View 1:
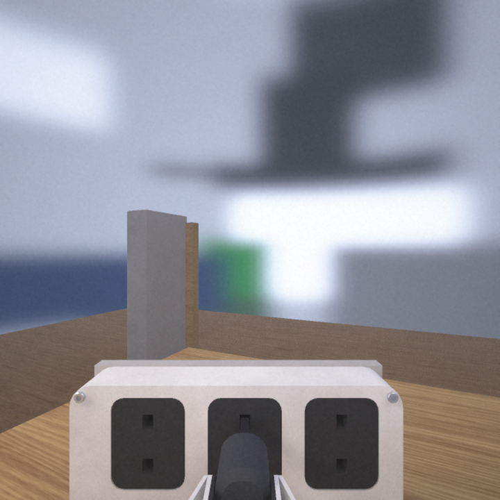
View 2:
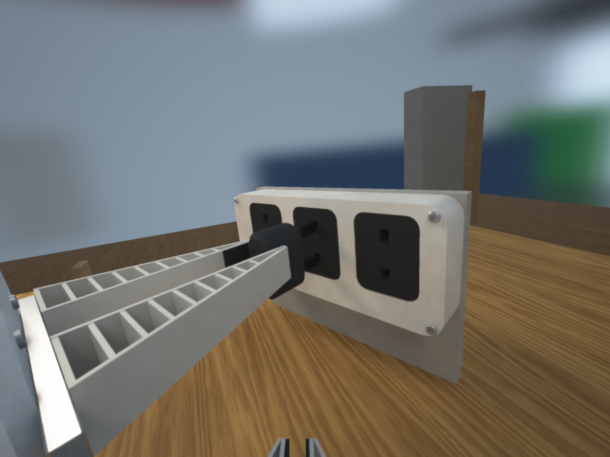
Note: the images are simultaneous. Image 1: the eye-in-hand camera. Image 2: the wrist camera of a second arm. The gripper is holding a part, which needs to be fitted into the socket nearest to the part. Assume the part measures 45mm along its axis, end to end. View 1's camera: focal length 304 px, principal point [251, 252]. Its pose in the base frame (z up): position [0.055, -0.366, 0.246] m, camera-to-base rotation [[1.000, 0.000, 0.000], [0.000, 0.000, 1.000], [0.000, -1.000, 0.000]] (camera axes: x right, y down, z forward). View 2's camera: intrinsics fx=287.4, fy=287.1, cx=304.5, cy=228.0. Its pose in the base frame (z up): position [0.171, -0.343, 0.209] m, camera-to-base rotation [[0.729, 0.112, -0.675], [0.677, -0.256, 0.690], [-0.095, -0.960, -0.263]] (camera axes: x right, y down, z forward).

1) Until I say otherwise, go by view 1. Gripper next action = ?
It's lined up and straight, so push it straight in.
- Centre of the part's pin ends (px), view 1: [244, 445]
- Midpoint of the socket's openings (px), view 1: [244, 444]
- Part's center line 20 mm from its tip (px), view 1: [244, 475]
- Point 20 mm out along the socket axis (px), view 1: [243, 473]
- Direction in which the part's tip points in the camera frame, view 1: [0.00, 0.00, 1.00]
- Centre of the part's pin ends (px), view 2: [314, 243]
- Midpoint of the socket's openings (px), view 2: [315, 242]
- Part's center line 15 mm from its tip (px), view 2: [298, 250]
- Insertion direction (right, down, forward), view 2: [0.68, -0.26, 0.69]
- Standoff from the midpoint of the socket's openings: 1.0 mm
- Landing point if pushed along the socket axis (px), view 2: [315, 243]
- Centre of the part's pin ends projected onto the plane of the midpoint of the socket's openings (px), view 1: [245, 444]
